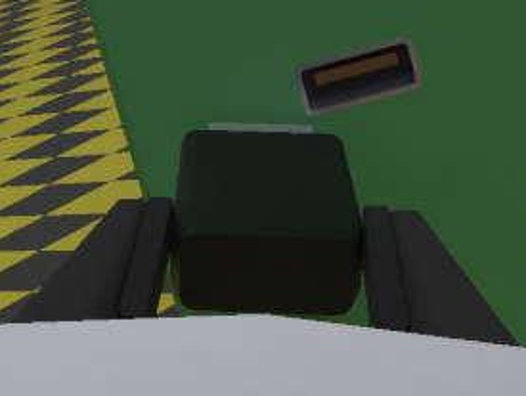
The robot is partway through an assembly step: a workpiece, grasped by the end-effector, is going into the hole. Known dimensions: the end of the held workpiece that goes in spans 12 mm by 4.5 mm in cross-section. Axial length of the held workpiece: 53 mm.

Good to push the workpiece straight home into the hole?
Not yet. Tilt the workpiece's rear end 2.0 deg to the left, pivoting on its tip. Turn it 17.6 deg anticlockwise, as seen from its rear end. Move the workpiece 10.9 mm to the right and 7.6 mm toward the top of the picture. Then slide it straight in.
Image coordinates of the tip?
[260, 142]
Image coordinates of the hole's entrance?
[358, 77]
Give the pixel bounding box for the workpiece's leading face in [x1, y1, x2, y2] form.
[207, 121, 313, 162]
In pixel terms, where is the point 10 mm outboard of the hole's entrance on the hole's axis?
[360, 95]
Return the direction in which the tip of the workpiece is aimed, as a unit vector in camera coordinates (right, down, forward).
[0.07, -0.28, 0.96]
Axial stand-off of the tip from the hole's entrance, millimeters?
Hard to tell from nearly end-on: roughly 0 to 8 mm. A look from the side would settle it.
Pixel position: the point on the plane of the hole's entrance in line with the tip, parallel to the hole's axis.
[260, 139]
